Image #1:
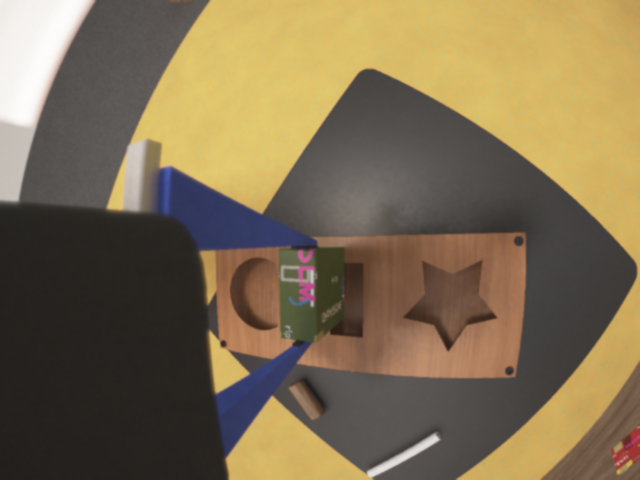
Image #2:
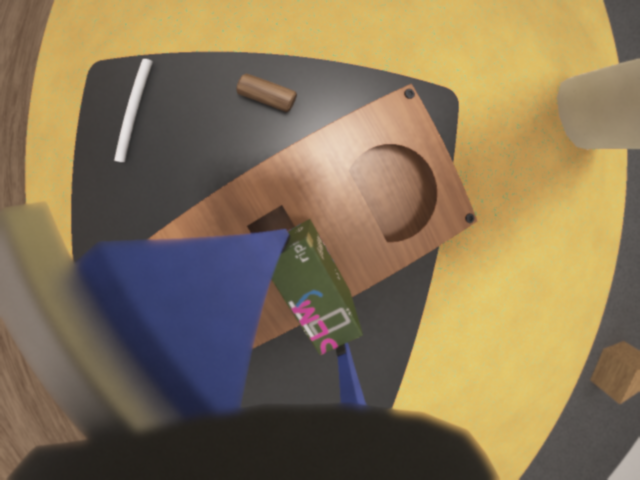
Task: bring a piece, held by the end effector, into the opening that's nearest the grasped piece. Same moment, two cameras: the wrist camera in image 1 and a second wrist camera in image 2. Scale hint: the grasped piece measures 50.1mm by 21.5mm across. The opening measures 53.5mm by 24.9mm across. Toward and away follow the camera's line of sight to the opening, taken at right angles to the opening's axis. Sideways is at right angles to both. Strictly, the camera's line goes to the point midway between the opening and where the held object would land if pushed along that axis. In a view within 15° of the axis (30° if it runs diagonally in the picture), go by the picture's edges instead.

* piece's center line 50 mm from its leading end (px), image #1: (302, 294)
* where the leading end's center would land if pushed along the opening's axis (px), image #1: (330, 281)
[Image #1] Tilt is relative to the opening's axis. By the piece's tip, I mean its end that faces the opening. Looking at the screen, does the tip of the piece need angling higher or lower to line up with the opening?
Lower
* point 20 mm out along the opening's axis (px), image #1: (337, 305)
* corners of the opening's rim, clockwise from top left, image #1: (329, 262), (363, 262), (363, 337), (329, 334)
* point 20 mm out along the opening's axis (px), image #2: (285, 262)
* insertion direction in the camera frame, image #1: [0.38, 0.02, 0.92]
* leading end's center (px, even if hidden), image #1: (329, 282)
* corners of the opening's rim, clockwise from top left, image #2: (246, 226), (282, 204), (327, 280), (292, 298)
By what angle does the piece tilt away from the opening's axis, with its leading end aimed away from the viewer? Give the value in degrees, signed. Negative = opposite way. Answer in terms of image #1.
1
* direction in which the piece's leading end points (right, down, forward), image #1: [0.35, 0.00, 0.94]
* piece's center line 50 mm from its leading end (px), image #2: (314, 295)
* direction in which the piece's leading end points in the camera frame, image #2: [0.00, -0.20, 0.98]
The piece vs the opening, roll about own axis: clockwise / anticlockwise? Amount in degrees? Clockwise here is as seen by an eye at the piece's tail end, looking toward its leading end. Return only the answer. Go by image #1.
clockwise, 1 degree
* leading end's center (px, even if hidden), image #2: (314, 263)
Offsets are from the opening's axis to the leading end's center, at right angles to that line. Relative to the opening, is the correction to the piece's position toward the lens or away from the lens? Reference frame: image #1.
Toward the lens
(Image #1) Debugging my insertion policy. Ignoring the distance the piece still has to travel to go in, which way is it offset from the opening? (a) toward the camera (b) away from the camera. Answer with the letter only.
b
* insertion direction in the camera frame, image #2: [-0.04, -0.20, 0.98]
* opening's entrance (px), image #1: (346, 300)
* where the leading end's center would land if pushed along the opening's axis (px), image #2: (314, 262)
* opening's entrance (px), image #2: (287, 253)
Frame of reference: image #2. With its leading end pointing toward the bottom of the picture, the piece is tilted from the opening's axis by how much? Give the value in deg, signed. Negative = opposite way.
0
